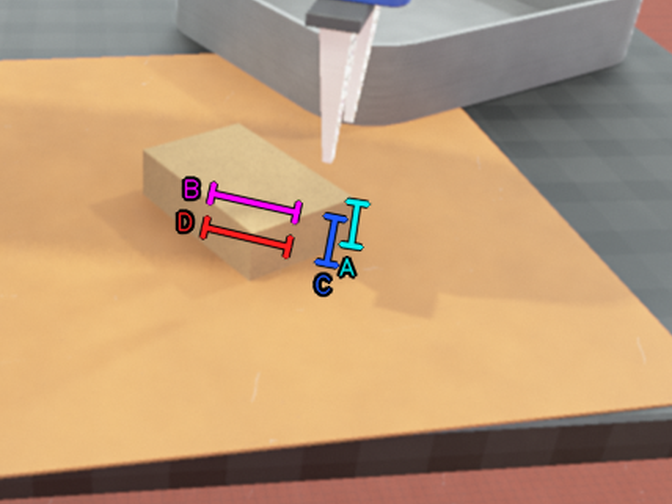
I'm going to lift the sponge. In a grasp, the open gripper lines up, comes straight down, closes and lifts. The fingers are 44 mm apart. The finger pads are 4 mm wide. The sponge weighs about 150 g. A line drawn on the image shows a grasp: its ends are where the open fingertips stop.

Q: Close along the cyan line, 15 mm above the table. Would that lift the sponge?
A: No.
